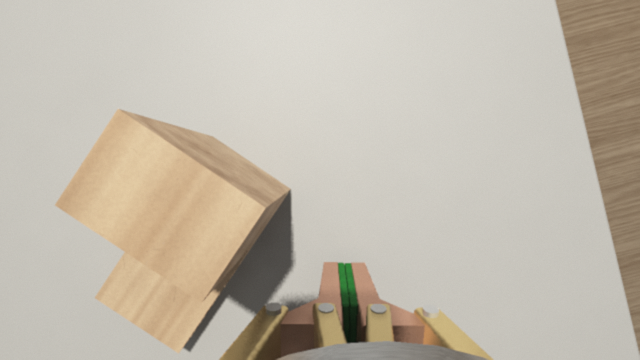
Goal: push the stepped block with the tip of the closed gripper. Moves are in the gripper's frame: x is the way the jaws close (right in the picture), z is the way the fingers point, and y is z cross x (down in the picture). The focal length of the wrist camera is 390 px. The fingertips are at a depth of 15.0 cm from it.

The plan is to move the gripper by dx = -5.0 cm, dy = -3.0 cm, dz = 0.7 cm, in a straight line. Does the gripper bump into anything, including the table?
Yes

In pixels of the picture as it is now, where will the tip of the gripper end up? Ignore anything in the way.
[214, 204]

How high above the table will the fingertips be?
0.5 cm
